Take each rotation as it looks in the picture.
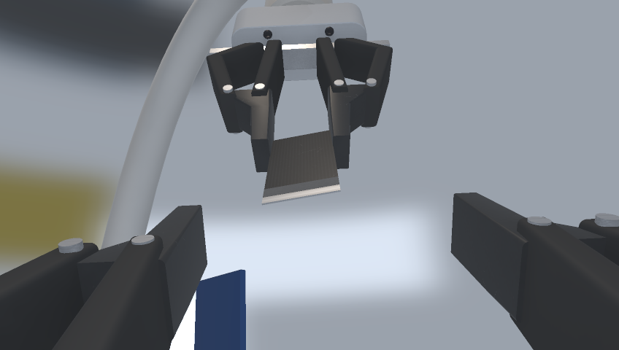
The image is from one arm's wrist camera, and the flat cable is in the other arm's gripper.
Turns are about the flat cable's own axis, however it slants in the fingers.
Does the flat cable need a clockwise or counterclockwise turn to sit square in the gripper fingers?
Clockwise
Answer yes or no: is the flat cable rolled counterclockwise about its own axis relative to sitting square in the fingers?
Yes
